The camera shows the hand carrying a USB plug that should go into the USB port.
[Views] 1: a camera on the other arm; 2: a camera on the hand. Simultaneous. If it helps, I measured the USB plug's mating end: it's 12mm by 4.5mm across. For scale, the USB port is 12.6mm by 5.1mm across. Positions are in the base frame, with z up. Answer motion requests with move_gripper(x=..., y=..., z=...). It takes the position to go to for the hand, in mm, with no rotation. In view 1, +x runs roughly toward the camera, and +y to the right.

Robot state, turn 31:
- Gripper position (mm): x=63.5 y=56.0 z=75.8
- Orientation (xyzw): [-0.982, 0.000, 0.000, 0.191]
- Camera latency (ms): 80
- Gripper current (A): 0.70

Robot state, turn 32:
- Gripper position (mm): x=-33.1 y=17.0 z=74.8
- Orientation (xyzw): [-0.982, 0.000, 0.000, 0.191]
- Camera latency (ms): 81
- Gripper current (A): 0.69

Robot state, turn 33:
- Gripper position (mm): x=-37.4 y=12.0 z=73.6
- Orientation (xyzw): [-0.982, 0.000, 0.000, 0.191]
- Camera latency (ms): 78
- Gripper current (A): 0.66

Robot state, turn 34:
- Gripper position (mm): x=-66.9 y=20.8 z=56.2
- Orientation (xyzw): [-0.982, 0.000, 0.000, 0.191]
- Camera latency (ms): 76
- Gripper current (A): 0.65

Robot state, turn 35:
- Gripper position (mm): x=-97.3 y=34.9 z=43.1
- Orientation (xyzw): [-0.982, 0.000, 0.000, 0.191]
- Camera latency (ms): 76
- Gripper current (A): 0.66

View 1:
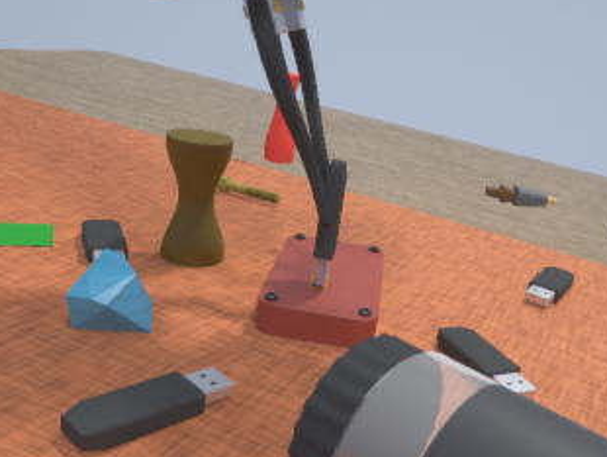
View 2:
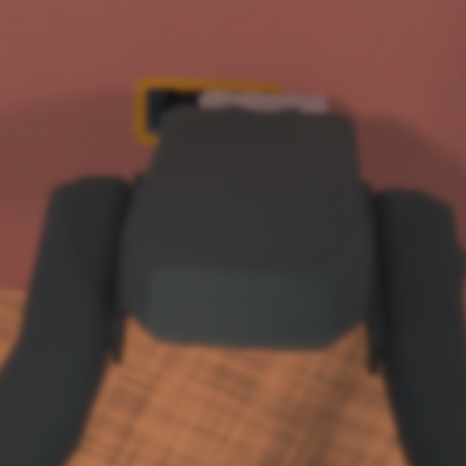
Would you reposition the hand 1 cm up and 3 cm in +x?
move_gripper(x=-67.3, y=34.9, z=53.1)
